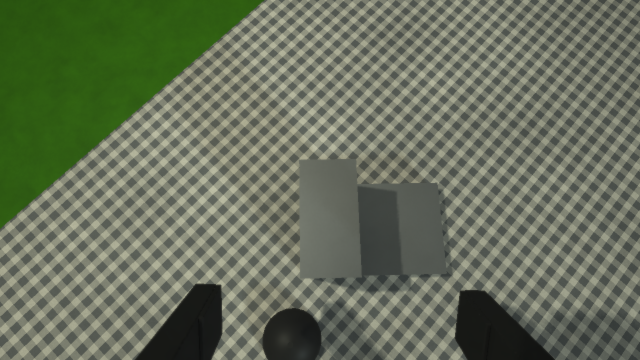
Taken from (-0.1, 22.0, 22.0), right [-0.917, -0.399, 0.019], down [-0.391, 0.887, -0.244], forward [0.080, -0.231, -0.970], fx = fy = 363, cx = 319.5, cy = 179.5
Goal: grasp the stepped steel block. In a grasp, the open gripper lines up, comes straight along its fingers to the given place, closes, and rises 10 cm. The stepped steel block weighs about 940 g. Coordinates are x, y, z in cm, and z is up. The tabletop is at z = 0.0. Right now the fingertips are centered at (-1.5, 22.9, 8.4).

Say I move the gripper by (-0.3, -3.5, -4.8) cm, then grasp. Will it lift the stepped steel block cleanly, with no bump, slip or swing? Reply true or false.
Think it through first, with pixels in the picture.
Open fingertips: (281, 234) and (446, 239)
Their height above the table: 3.6 cm
Way in: clear.
The fingers overlap it by 3.3 cm from their tips.
Width at the pads: 2.6 cm
Once gripped, the pads press on it head-on.
Weight: about 940 g
Center of mass: (348, 226)
The pads can hold that.
Answer: true

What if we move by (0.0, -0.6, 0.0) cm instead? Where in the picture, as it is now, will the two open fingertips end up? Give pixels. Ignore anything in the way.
(230, 292) and (462, 297)

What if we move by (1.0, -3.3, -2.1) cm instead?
(247, 220) and (439, 225)

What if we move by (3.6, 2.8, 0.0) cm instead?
(90, 344) and (333, 349)

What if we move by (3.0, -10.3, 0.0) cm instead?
(270, 43) and (464, 49)

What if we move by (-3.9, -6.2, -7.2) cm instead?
(362, 219) and (505, 223)
